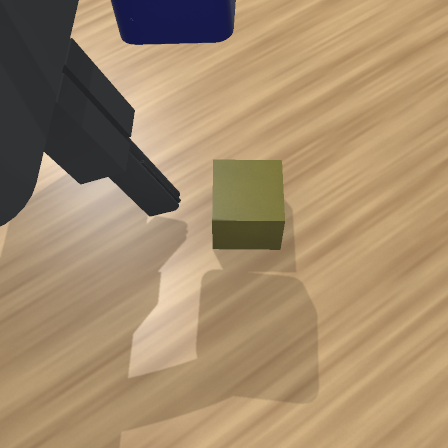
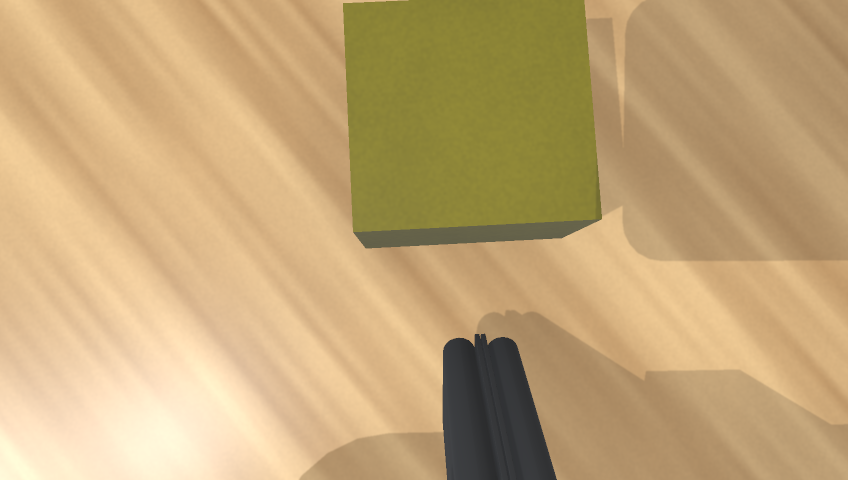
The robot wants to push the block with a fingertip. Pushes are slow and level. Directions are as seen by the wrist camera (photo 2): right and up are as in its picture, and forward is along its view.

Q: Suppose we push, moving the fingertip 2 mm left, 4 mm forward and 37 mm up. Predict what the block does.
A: It slides along with almost no turn.

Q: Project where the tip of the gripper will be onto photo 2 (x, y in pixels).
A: (463, 144)
